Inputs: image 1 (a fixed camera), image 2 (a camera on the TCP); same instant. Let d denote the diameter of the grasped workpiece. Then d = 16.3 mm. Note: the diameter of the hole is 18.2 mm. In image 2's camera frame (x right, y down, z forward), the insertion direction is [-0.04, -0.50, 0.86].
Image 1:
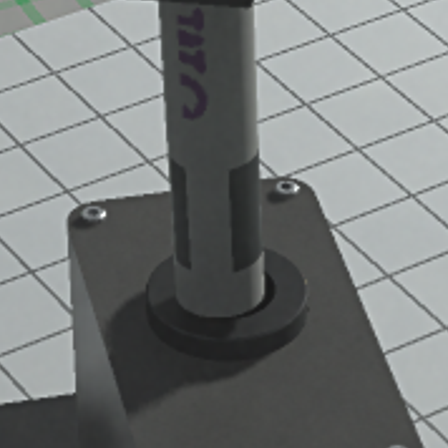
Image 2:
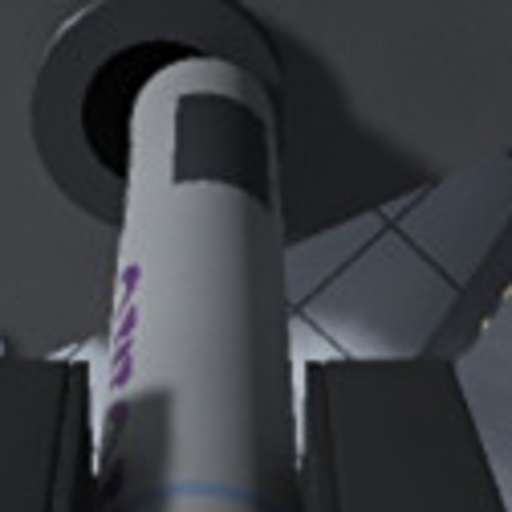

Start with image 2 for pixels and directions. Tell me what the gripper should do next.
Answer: Swing the grasped workpiece's rear end 2° right and 2° toward the camera, pivoting on its tip. Move the grasped workpiece 0.0050 m left. Then guide it straight in.
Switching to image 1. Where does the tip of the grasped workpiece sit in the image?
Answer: x=220, y=292
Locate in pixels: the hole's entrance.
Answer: x=226, y=289
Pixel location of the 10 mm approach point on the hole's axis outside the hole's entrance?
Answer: x=226, y=245
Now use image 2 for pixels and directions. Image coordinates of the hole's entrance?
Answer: x=159, y=115
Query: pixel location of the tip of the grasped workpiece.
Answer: x=203, y=126
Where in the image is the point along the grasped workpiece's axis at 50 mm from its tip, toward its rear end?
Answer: x=200, y=357
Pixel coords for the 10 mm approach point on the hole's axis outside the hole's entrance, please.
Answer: x=160, y=149
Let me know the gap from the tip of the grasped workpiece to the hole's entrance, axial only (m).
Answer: 0.0030 m
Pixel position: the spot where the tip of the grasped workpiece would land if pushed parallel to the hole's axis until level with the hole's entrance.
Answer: x=202, y=116
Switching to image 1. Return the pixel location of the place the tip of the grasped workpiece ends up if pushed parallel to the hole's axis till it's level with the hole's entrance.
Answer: x=220, y=305
